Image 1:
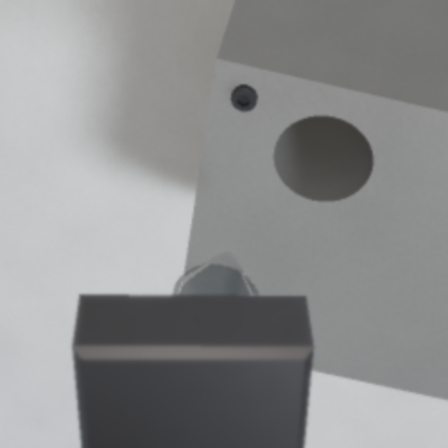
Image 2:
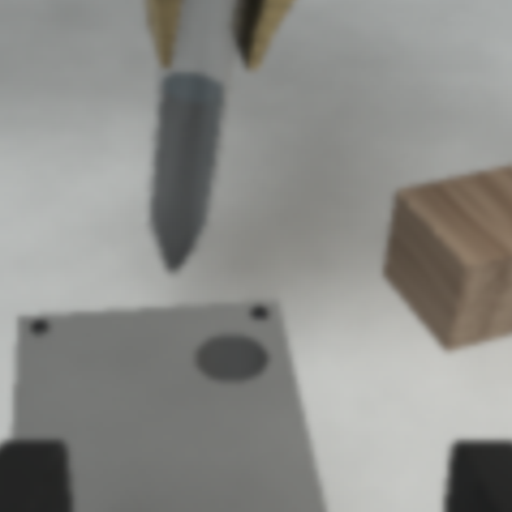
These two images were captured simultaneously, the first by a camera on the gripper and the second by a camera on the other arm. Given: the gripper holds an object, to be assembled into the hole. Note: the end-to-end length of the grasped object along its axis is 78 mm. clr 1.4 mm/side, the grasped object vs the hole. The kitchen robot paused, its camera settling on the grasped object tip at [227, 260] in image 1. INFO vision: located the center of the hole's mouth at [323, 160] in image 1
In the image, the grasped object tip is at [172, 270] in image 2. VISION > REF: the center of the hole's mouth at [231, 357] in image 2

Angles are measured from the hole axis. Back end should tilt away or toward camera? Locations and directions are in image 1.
away
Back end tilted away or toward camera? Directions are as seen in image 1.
toward
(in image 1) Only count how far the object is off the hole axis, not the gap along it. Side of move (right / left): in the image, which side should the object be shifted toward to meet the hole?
Right
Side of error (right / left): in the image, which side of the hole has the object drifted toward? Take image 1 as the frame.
Left
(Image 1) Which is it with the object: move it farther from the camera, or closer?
Move it closer to the camera, 12 mm.
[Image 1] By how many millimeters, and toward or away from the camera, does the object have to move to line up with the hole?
12 mm toward the camera.
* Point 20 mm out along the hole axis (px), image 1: [311, 232]
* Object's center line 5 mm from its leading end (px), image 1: [223, 276]
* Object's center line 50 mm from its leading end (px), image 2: [197, 51]
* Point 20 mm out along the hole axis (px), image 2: [232, 288]
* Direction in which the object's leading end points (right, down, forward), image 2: [-0.15, 0.66, 0.74]
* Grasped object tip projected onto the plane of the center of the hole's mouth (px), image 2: [175, 327]
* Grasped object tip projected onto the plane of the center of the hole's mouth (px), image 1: [241, 201]
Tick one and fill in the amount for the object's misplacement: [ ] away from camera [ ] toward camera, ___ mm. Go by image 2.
Away from camera, 11 mm
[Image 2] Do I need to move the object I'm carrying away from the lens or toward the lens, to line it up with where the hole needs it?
I need to move it toward the lens.
